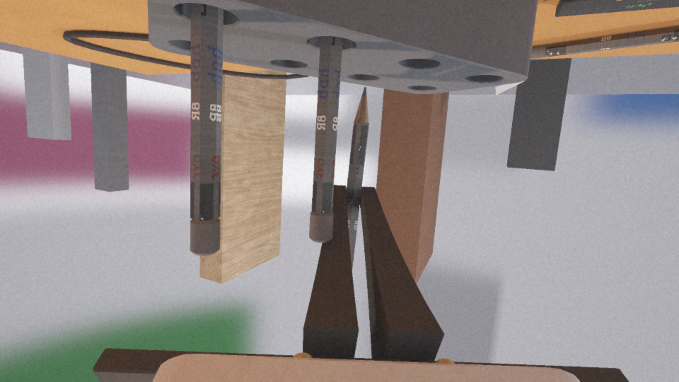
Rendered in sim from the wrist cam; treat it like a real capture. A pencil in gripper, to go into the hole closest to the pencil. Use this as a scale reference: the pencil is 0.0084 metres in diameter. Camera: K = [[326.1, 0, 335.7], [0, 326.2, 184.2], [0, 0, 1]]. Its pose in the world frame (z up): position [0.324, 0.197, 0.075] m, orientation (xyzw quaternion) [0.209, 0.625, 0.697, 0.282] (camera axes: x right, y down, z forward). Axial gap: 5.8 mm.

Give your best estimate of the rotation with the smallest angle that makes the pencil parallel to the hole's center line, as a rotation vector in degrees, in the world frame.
[-2, -1, 0]
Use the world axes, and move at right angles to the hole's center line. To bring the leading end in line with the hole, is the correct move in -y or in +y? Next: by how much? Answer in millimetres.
+y, 6.2 mm
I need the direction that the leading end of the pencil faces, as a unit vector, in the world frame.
[-0.02, 0.04, -1.00]
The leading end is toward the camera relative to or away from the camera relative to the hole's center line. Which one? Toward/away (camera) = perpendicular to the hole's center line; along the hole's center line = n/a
toward
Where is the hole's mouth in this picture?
(363,78)
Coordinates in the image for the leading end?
(365,87)
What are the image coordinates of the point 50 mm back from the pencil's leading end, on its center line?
(353,191)
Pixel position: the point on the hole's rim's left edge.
(346,77)
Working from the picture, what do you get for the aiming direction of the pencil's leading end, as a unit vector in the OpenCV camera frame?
[0.10, -0.99, -0.11]
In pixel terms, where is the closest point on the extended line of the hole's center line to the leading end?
(362,90)
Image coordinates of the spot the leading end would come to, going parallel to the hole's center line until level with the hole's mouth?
(366,74)
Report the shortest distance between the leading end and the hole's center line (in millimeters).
8.8 mm
